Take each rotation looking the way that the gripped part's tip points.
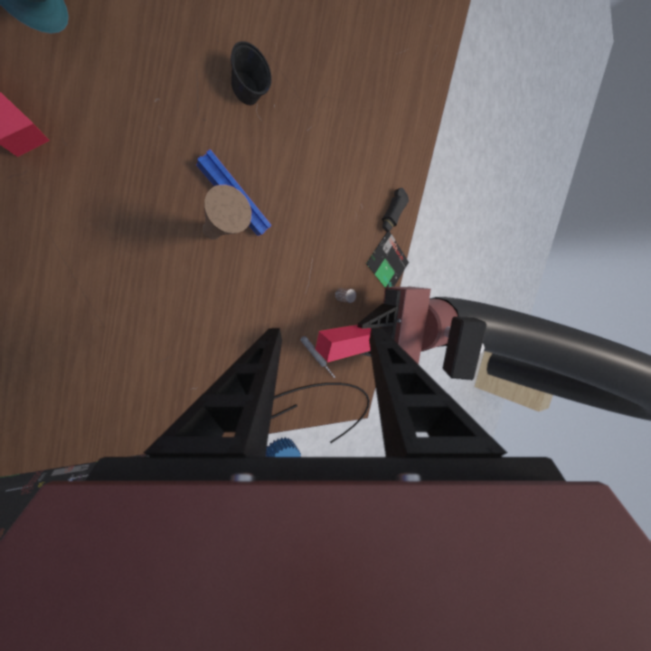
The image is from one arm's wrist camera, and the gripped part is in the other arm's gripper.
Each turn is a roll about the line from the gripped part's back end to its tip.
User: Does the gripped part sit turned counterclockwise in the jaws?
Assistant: Yes
